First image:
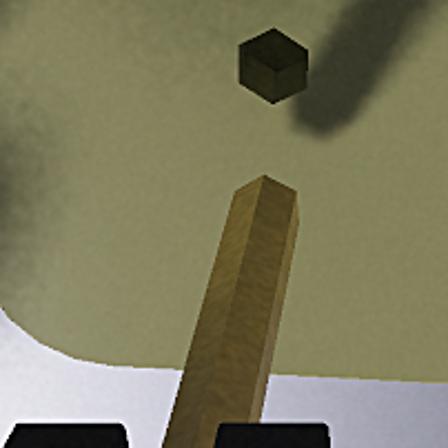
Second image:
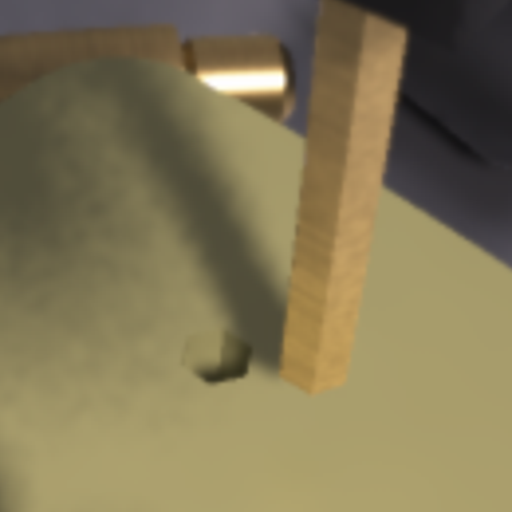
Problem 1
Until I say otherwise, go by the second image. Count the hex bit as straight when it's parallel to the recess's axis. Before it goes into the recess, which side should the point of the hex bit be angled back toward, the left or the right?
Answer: It should be angled back toward the left.
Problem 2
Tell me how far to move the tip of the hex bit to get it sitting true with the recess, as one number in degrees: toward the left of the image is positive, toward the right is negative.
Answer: 2°
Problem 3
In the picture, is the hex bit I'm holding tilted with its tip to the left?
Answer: No
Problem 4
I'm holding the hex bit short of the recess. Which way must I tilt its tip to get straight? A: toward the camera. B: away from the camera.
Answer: A
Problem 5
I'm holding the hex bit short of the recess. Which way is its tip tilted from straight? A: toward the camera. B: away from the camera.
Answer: B
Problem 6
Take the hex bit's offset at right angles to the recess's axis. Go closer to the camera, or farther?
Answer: Farther.
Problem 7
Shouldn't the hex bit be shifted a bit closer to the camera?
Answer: No
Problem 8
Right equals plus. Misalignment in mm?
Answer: 8.6 mm
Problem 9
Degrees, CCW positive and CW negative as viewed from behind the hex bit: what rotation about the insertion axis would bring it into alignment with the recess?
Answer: -6°
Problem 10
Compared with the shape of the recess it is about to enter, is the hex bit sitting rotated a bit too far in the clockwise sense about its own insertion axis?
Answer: No
